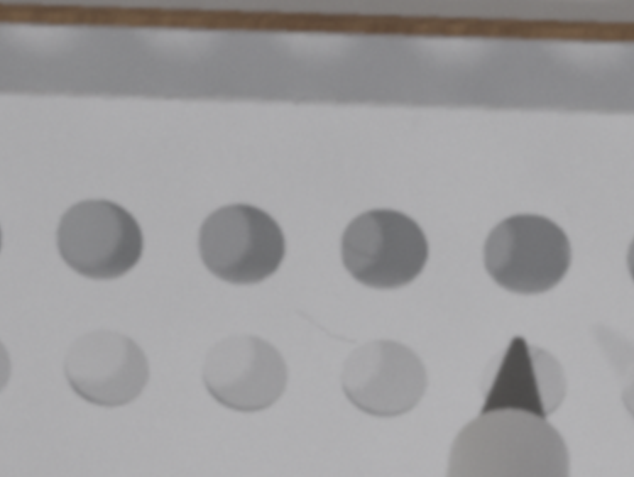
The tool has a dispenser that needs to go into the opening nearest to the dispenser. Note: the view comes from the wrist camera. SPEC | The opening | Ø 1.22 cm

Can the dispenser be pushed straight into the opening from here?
Yes. It's lined up and straight, so guide it straight in.

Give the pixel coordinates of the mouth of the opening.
(527, 254)

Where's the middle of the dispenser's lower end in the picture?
(518, 343)

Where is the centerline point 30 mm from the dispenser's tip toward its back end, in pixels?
(509, 457)

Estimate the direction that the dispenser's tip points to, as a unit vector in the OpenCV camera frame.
[0.05, -0.38, 0.93]

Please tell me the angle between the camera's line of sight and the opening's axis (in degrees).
23°

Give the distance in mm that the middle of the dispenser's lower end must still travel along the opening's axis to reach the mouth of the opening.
27.8 mm

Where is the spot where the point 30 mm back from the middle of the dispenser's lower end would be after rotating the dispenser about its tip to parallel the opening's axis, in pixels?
(510, 457)

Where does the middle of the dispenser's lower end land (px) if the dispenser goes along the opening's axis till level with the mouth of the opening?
(524, 257)

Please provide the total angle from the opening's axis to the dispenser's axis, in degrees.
0°
